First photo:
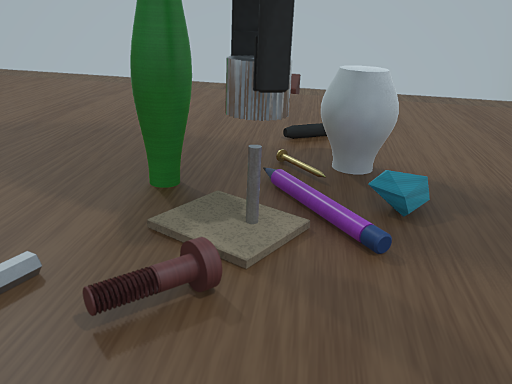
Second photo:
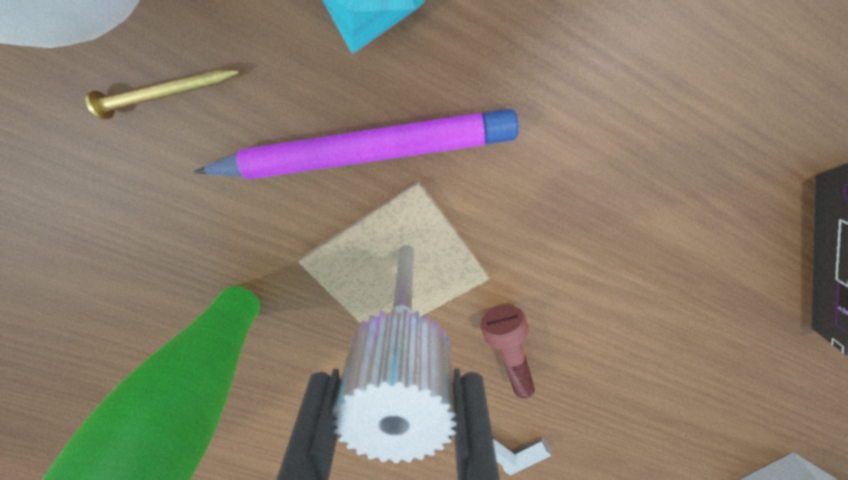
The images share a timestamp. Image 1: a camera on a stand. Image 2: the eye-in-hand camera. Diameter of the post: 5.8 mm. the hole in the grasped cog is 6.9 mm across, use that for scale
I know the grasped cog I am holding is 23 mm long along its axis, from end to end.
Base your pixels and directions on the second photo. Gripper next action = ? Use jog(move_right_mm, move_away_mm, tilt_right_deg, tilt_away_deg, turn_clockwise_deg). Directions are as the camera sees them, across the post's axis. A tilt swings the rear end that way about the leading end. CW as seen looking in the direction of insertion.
jog(-0.4, 0.0, 0, 0, 0)

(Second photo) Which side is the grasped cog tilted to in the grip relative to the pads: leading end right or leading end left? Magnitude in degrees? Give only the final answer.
Right, 0.4°
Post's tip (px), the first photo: [255, 146]
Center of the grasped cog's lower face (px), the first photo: [256, 114]
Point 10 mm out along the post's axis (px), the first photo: [256, 123]
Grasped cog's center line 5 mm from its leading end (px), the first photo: [257, 102]
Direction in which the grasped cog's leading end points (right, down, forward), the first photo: [-0.05, 0.93, 0.36]
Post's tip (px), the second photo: [401, 313]
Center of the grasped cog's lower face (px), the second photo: [400, 348]
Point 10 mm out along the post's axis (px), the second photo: [399, 336]
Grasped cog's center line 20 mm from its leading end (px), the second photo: [395, 414]
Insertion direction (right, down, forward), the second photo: [0.00, -0.49, 0.87]
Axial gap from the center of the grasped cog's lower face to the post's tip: 14.3 mm
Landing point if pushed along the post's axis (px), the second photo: [403, 313]
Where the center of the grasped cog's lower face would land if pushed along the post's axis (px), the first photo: [255, 146]
